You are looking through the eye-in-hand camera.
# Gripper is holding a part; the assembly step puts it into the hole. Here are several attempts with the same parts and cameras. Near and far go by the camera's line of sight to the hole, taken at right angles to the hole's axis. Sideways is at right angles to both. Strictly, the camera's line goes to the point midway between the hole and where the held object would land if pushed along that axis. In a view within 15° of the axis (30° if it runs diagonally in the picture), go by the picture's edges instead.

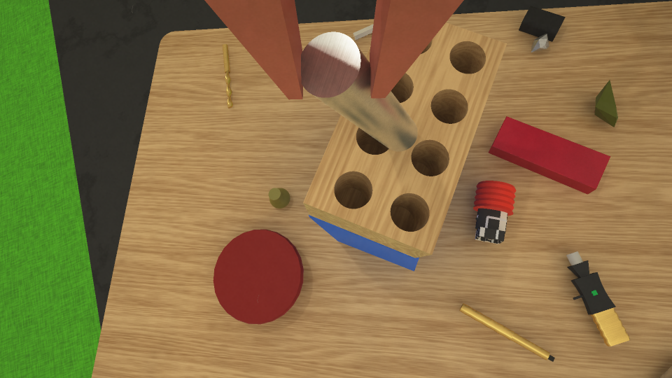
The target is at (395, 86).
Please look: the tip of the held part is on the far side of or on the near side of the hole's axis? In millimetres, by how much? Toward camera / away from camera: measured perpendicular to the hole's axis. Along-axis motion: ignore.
31.1 mm to the near side

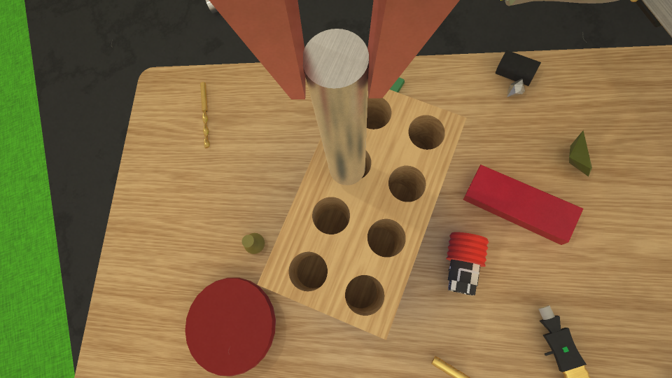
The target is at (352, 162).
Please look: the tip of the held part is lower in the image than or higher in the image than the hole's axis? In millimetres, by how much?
6.2 mm lower

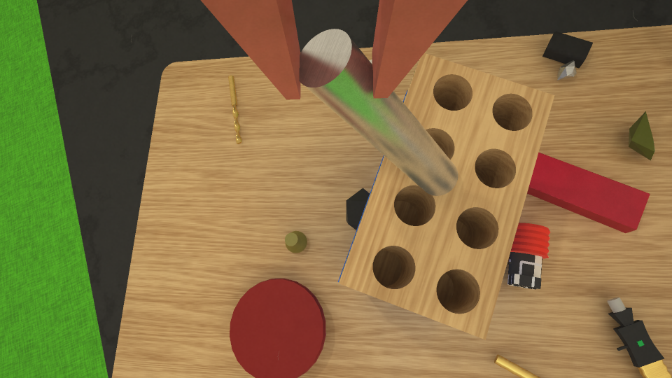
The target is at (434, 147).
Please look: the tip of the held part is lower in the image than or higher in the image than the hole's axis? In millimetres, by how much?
17.7 mm lower

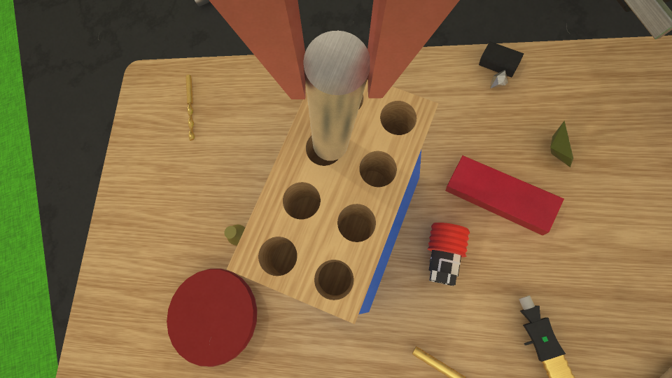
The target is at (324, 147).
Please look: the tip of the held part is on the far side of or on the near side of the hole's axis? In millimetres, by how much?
0.7 mm to the near side

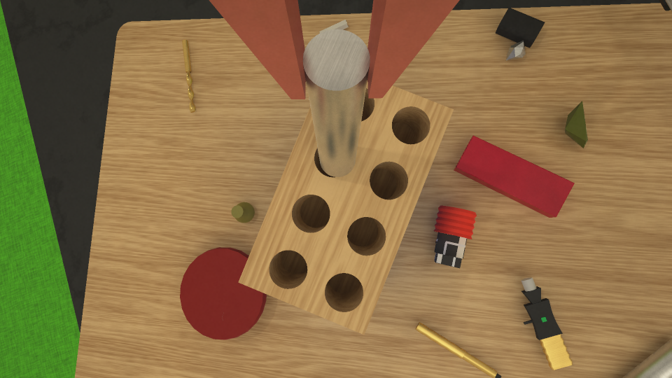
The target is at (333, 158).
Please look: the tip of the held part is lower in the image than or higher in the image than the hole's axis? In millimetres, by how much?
1.1 mm lower

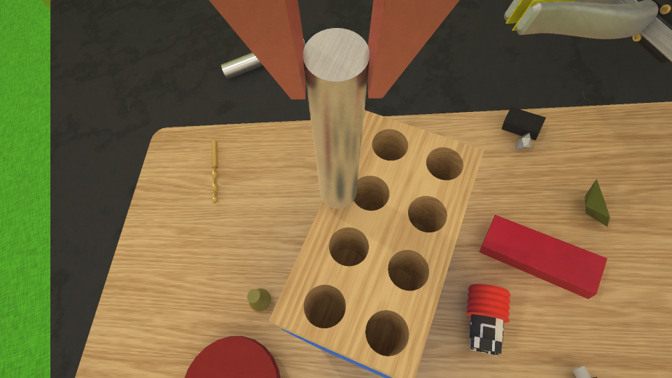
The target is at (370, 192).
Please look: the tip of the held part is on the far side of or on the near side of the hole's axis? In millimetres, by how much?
5.0 mm to the near side

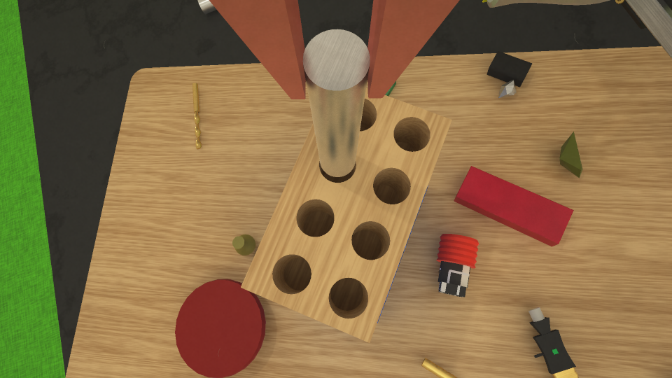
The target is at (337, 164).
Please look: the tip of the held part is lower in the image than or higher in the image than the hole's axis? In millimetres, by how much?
0.0 mm

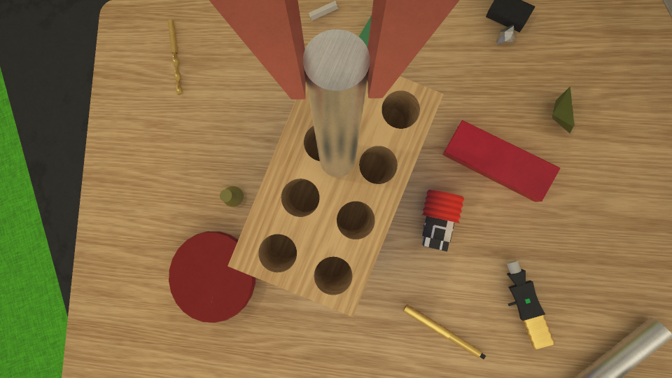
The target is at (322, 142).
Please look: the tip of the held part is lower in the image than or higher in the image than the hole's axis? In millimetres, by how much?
9.8 mm lower
